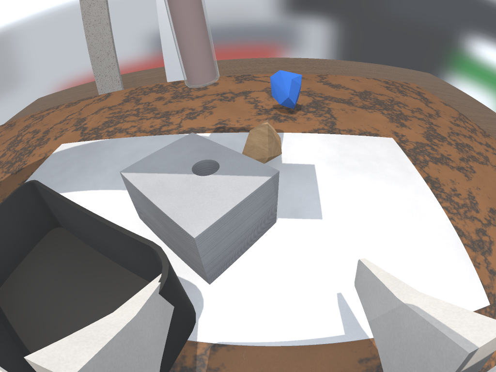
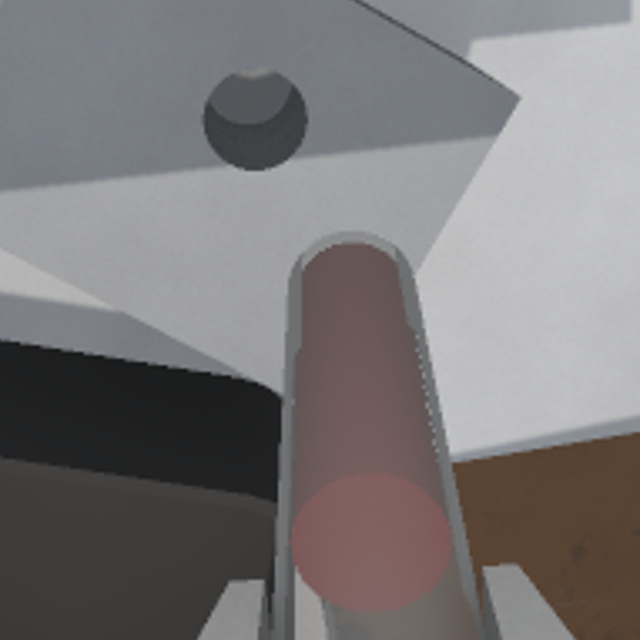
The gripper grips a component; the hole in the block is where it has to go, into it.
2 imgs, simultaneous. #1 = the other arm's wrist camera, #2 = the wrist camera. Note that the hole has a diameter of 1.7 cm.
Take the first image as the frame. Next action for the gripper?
Tilt the component's back end 6° to the right and 4° away from the viewer, pivoting on its tip. Shift the component 5 mm to the left and 13 mm away from the viewer. Then slide it straight in.
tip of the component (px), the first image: [202, 81]
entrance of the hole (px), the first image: [205, 167]
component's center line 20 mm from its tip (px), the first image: [193, 39]
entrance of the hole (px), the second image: [255, 119]
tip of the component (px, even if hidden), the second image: [351, 287]
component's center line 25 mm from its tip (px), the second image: [359, 387]
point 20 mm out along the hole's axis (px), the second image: [260, 144]
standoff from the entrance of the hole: 55 mm
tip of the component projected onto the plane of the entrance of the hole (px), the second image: [314, 182]
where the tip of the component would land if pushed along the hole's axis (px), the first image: [215, 179]
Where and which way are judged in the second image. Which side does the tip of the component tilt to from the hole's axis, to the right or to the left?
right
